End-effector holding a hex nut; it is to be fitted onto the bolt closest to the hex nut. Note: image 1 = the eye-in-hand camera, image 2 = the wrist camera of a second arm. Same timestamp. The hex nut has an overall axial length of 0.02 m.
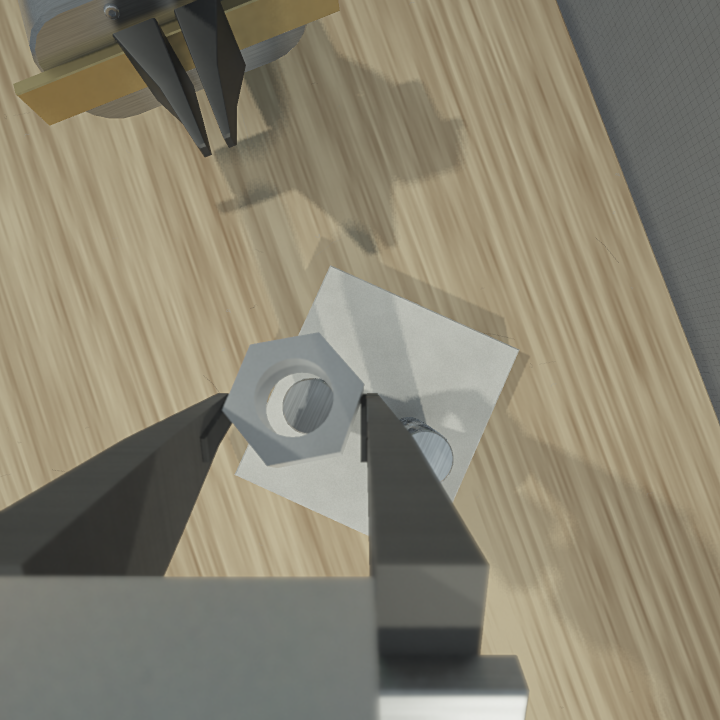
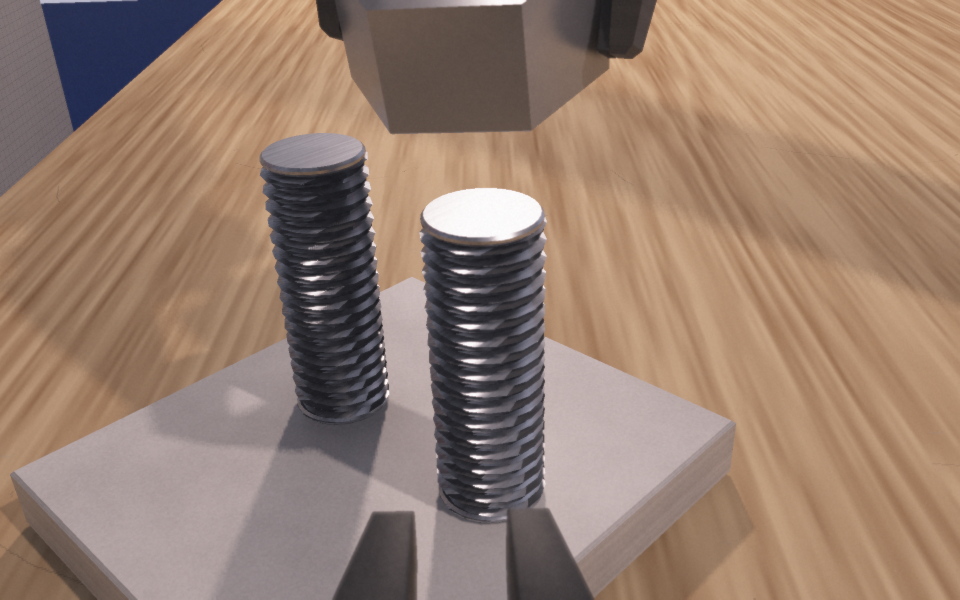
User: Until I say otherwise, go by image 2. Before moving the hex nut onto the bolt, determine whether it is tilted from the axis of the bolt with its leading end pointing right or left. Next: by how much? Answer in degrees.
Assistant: 4° right
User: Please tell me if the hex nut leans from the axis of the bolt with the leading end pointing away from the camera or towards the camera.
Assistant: Away
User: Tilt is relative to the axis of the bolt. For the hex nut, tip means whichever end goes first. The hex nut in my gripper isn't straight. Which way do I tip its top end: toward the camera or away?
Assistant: Away from the camera.
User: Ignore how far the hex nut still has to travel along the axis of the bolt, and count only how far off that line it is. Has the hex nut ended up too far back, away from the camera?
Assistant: No
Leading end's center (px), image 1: (301, 406)
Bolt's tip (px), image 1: (310, 406)
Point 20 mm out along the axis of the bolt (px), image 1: (304, 409)
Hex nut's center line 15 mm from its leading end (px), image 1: (296, 399)
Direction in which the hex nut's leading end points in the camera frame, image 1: [-0.01, 0.25, 0.97]
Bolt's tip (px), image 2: (482, 211)
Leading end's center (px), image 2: (477, 74)
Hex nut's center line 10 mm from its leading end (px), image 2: (470, 18)
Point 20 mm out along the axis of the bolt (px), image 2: (478, 105)
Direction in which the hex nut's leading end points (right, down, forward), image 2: [0.11, 0.76, 0.65]
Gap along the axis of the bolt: 25.9 mm
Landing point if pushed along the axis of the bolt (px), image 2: (481, 214)
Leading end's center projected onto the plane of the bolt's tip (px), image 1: (309, 403)
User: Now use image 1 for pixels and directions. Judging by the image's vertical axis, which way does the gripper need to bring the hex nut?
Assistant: Down
